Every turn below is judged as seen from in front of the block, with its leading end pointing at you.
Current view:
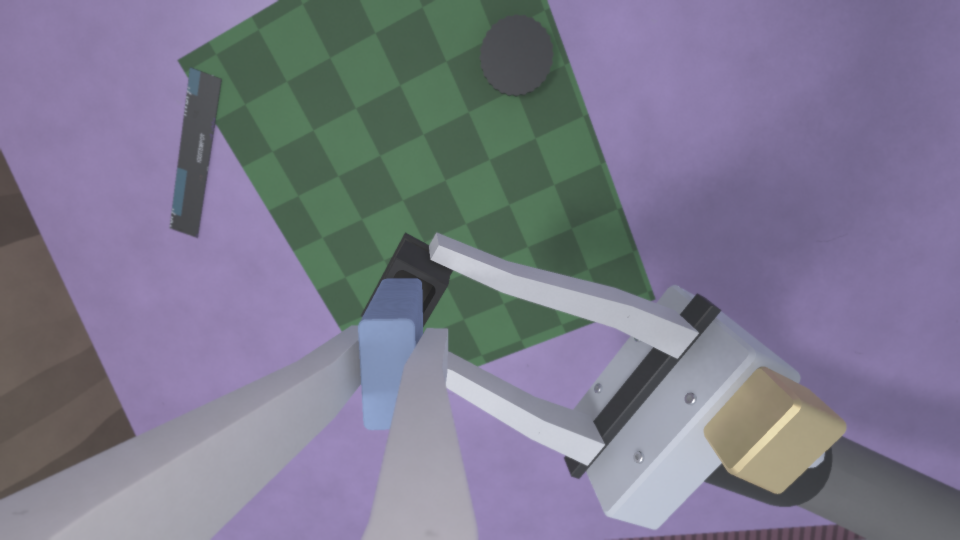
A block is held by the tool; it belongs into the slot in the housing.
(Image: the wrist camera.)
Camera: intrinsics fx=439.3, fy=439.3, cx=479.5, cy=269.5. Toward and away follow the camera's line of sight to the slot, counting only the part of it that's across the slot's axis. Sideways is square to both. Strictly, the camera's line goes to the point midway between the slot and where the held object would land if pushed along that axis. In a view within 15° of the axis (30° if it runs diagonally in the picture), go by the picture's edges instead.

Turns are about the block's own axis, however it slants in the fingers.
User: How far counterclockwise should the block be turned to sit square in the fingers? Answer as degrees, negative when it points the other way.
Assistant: 0.7
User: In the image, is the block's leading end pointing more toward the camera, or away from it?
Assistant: away
